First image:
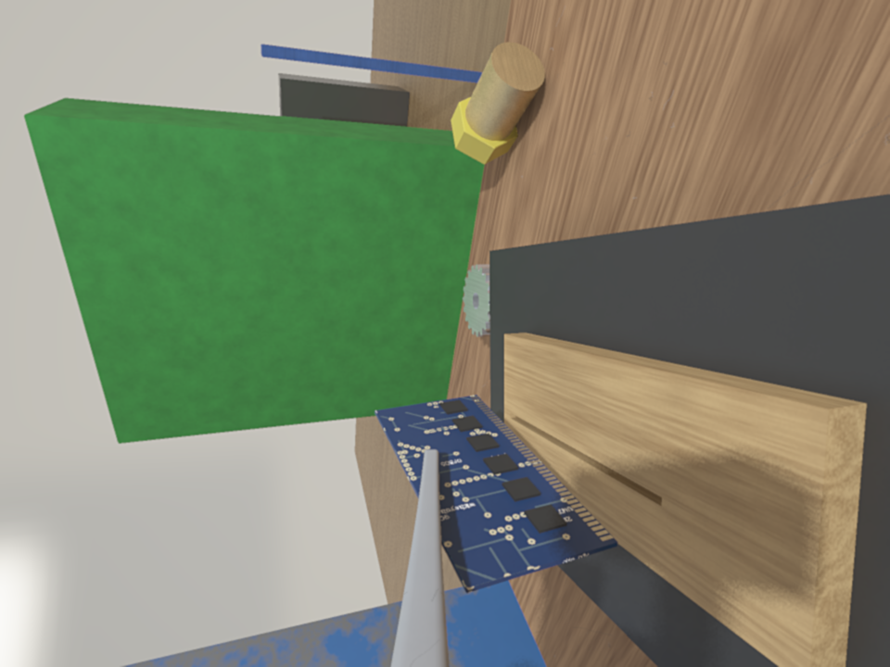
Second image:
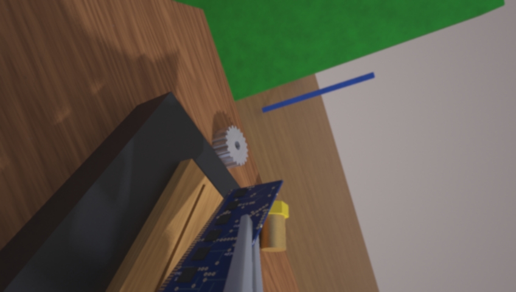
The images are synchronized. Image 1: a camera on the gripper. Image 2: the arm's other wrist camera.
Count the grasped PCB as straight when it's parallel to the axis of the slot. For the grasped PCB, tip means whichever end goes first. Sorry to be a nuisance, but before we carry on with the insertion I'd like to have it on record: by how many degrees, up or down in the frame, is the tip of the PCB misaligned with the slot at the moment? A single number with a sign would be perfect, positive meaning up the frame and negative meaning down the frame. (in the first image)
+3°

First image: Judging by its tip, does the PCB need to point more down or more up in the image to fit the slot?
down
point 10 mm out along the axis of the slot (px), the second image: (192, 235)
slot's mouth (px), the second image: (180, 236)
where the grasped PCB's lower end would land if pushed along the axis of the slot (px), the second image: (180, 236)

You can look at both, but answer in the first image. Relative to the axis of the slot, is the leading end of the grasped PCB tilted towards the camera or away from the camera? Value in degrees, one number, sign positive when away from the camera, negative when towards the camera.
1
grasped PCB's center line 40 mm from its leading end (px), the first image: (425, 475)

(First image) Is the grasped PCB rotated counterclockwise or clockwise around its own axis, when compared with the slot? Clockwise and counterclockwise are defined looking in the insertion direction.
clockwise

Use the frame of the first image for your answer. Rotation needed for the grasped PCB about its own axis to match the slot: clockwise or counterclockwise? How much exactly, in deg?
counterclockwise, 14°
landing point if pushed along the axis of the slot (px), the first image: (567, 447)
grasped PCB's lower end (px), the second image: (198, 234)
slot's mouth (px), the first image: (567, 448)
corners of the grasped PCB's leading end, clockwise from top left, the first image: (479, 396), (613, 535), (612, 540), (479, 400)
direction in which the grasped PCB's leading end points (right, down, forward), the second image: [-0.85, 0.23, 0.48]
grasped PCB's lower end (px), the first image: (531, 453)
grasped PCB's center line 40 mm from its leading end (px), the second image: (252, 228)
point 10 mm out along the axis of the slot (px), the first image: (543, 451)

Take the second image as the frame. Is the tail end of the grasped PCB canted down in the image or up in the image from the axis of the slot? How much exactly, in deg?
0°
